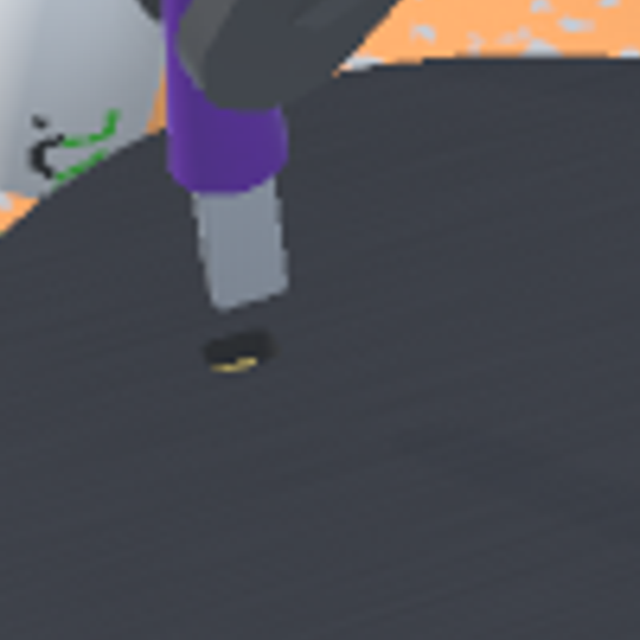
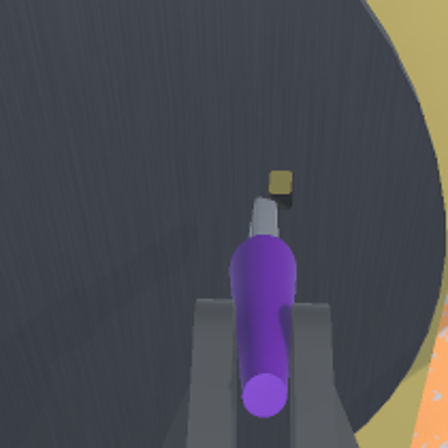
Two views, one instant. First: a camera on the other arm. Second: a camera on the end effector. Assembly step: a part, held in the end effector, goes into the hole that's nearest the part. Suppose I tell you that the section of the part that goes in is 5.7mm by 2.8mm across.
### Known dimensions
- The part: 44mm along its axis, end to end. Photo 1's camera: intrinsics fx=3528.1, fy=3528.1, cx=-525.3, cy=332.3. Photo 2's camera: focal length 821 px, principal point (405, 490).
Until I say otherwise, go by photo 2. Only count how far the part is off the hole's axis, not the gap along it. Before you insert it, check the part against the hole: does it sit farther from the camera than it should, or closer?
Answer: Closer
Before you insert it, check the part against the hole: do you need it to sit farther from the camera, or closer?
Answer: Farther
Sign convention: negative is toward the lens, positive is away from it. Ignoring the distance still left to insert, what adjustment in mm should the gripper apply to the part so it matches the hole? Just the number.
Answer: 3.3
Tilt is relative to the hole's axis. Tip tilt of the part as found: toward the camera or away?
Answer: As found, the tip is tilted 16.5° away from the camera.
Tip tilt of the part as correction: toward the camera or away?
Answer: As correction, the tip should be tilted 16.5° toward the camera.
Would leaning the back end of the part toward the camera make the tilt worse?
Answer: Yes
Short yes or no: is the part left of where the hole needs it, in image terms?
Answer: Yes
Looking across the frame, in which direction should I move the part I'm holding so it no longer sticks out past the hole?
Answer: To the right.
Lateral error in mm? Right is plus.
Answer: -2.7 mm
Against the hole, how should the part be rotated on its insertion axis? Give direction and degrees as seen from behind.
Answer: Anticlockwise 10.0°
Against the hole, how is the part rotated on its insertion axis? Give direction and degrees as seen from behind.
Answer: Clockwise 10.0°
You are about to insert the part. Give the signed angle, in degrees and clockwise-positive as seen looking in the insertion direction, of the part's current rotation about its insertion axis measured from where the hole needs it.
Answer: +10.0°
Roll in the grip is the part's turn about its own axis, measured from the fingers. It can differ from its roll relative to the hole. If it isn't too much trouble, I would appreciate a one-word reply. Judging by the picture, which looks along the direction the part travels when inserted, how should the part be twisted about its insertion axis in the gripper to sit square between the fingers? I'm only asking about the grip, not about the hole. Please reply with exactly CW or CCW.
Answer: CCW
